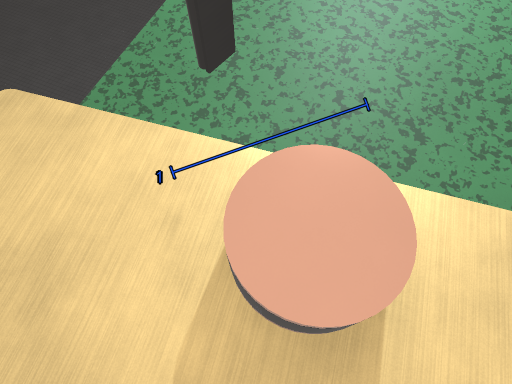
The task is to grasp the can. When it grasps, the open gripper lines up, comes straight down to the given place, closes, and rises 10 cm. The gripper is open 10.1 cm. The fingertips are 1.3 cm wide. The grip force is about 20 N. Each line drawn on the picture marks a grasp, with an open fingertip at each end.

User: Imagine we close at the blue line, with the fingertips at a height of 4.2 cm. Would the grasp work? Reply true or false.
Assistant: false
